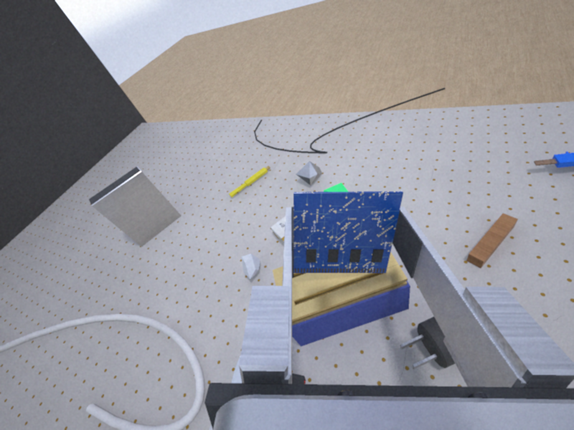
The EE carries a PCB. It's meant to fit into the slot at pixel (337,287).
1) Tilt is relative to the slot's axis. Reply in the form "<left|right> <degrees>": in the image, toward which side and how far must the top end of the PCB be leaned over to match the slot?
left 18
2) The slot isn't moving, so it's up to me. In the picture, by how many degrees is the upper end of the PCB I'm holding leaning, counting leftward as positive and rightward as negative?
-18°
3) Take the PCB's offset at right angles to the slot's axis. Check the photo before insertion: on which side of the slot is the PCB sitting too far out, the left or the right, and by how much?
The right, 4.7 mm
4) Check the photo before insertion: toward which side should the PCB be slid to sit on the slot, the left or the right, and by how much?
The left, 4.7 mm
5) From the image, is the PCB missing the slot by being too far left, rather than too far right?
No
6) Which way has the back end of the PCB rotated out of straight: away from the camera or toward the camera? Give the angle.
Away from the camera, 16°
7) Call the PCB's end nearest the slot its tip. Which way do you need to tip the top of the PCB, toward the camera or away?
toward
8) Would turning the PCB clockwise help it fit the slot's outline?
No.
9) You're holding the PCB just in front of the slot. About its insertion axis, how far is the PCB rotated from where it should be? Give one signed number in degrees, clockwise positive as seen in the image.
+11°
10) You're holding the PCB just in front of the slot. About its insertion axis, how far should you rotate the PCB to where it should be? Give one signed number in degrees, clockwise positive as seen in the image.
-11°
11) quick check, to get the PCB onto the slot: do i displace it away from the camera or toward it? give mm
toward the camera, 5.5 mm
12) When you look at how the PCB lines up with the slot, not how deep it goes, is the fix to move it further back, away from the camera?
No
